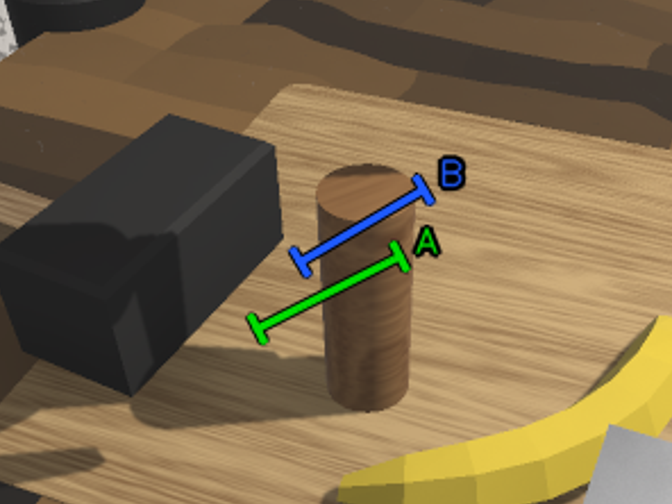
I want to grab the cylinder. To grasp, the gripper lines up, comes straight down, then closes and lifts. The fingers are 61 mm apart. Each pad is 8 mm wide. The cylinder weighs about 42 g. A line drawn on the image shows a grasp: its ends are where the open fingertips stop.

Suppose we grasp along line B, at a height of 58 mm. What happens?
A finger catches its edge, and pushes it aside.
